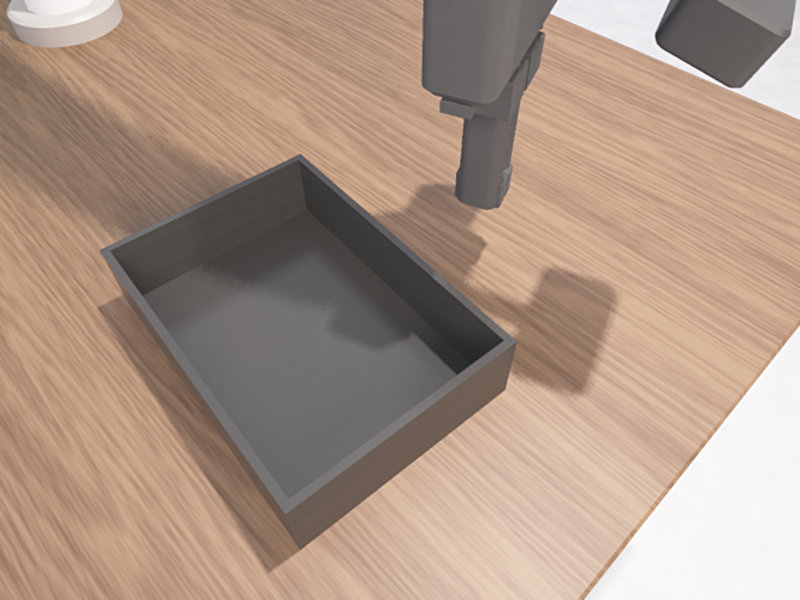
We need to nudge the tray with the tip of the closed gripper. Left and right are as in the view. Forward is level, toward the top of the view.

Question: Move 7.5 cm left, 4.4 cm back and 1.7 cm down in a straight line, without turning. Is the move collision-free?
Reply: No
